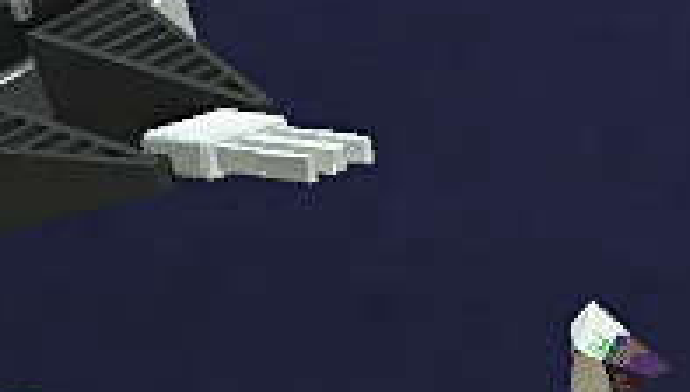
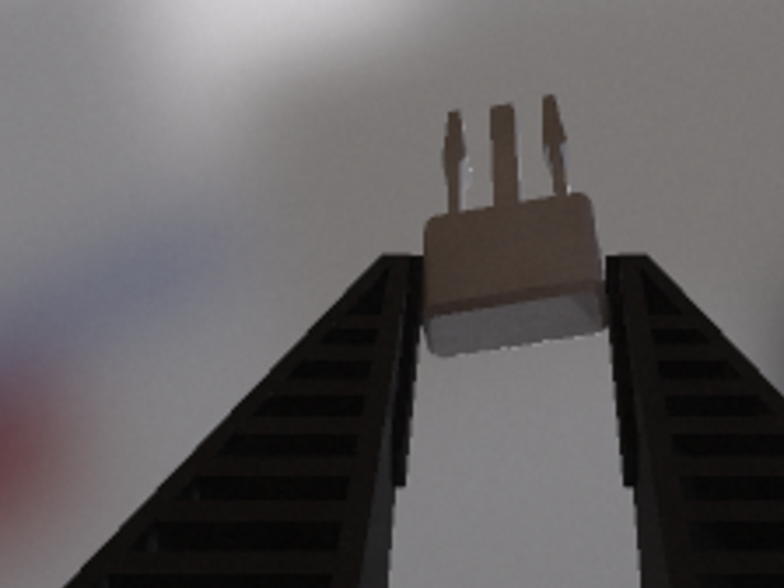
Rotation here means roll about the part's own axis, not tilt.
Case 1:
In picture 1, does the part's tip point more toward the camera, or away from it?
toward

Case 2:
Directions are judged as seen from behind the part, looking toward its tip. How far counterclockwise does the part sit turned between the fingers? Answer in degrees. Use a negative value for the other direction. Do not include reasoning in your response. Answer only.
9.5
